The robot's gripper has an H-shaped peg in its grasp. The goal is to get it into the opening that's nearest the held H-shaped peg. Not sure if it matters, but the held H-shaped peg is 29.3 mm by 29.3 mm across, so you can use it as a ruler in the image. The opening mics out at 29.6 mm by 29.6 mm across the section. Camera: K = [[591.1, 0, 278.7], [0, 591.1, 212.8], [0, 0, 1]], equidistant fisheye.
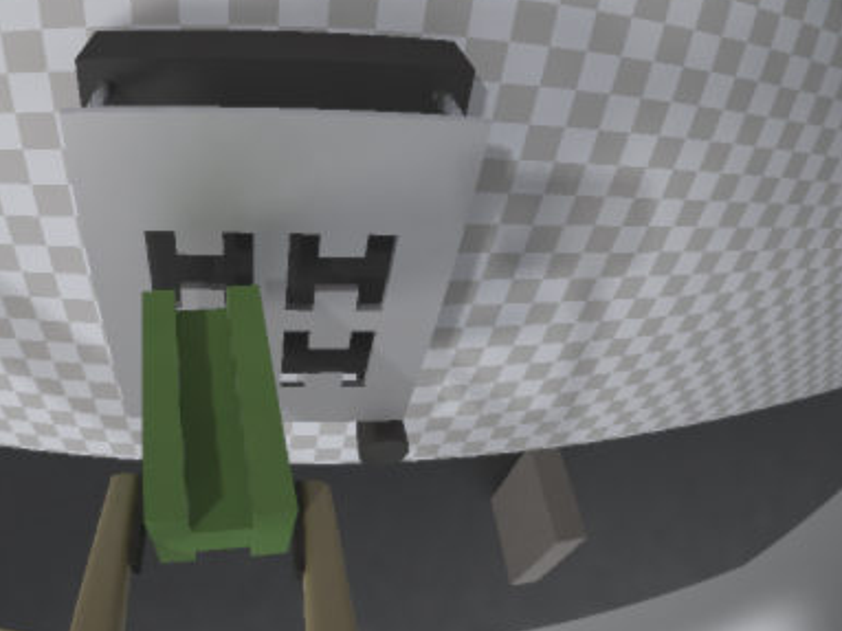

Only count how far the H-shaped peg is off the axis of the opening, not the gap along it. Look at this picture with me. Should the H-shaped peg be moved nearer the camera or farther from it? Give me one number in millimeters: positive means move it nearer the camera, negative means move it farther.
+4 mm
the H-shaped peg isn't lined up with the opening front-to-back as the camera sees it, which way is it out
back, away from the camera
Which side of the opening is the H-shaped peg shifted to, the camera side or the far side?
The far side, 4 mm.
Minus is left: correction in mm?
-2 mm
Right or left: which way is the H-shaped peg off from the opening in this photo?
It's off to the right.
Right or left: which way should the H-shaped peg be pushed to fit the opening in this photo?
It should be pushed to the left.
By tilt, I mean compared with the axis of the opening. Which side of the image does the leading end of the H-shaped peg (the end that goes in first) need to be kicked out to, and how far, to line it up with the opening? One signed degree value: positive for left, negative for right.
-8°
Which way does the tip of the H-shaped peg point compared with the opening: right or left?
Left
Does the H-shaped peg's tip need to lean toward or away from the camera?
It needs to lean away from the camera.
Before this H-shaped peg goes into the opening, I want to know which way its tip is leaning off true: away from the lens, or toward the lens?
Toward the lens
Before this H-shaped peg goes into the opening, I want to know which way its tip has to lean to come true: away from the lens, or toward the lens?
Away from the lens
